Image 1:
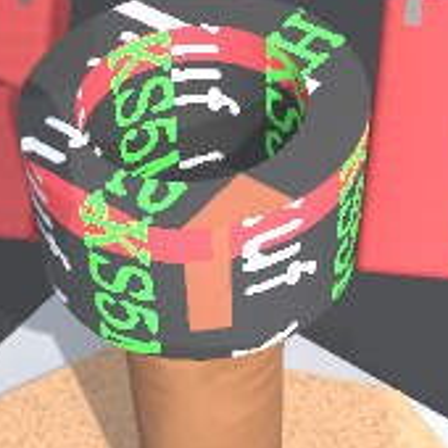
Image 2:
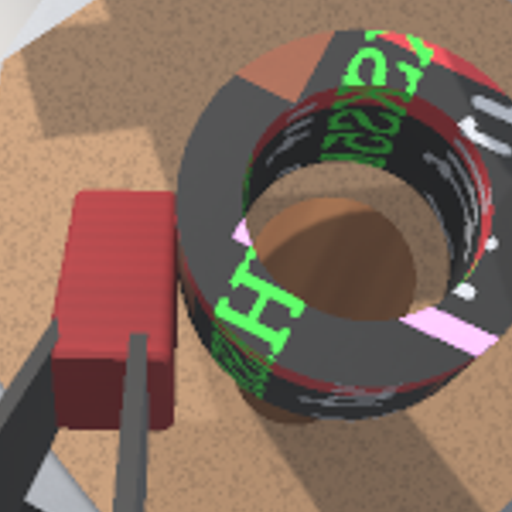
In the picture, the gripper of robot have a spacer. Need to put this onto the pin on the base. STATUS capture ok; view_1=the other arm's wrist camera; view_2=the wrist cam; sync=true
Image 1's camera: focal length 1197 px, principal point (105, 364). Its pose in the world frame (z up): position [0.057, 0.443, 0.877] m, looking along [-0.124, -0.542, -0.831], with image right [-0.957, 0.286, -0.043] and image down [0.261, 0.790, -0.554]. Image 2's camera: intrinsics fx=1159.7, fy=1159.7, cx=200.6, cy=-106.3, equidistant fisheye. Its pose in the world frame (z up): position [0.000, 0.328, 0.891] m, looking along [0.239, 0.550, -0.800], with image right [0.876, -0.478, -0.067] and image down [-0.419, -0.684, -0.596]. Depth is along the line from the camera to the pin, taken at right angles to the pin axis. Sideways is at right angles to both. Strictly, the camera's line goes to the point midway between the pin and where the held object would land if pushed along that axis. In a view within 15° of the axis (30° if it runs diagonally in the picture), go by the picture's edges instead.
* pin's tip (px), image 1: (201, 304)
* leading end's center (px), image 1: (199, 237)
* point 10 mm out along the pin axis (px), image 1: (197, 249)
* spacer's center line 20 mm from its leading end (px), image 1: (191, 104)
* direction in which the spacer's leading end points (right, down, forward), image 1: [0.11, 0.60, 0.80]
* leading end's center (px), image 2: (342, 261)
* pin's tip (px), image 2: (332, 276)
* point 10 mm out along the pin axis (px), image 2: (341, 252)
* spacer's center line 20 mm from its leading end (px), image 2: (367, 201)
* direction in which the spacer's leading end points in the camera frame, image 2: [-0.01, 0.56, 0.83]
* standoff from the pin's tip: 10.6 mm
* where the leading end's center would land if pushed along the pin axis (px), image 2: (332, 286)
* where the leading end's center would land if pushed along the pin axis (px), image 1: (203, 296)
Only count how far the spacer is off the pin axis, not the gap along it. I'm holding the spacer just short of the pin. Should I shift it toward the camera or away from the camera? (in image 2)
I should shift it away from the camera.
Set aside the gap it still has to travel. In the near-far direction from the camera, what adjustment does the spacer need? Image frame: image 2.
Move it farther from the camera.
